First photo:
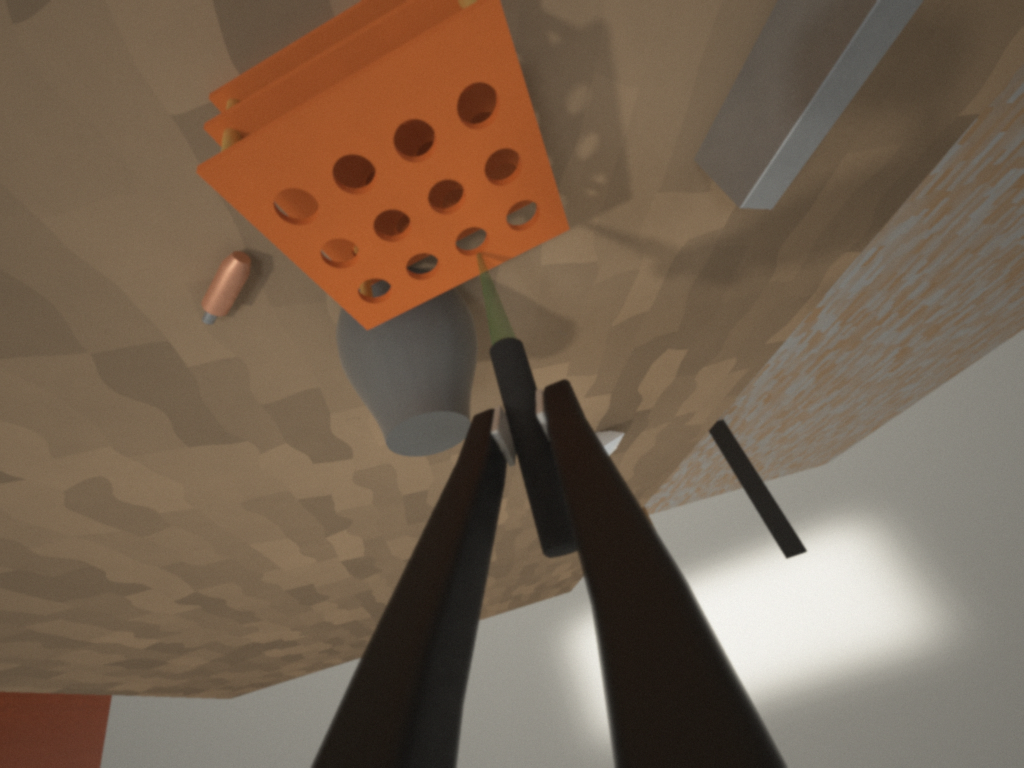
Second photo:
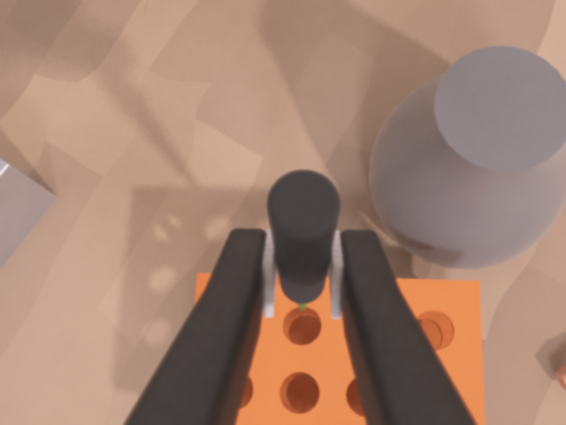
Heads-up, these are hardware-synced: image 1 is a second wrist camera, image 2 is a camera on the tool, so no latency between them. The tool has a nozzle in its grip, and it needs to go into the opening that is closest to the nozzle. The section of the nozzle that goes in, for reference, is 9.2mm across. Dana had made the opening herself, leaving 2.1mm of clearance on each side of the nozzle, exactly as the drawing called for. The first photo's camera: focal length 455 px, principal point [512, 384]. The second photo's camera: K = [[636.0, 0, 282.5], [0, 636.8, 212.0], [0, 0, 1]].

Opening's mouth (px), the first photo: [472, 241]
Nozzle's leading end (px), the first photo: [478, 254]
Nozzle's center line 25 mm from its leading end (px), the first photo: [492, 300]
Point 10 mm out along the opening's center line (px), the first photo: [478, 258]
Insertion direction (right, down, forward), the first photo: [-0.28, -0.79, 0.54]
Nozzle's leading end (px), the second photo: [302, 307]
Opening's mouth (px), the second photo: [301, 325]
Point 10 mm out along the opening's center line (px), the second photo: [299, 322]
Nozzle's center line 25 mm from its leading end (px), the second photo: [302, 295]
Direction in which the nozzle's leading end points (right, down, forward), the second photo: [0.03, 0.29, 0.96]
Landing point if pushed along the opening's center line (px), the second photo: [302, 308]
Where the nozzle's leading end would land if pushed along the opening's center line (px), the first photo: [477, 252]
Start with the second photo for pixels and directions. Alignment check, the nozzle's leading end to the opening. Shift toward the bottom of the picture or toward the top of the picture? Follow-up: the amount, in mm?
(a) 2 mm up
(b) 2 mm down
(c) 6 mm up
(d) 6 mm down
d
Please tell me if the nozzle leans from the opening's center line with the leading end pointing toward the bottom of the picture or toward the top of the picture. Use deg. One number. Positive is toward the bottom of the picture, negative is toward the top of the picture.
1.4
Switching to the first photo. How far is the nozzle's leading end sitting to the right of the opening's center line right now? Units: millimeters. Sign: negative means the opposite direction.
1
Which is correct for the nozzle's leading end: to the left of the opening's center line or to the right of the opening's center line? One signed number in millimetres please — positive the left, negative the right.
-1
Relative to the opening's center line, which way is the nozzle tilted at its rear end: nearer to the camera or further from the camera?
Further
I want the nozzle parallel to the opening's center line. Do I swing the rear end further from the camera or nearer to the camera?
Nearer
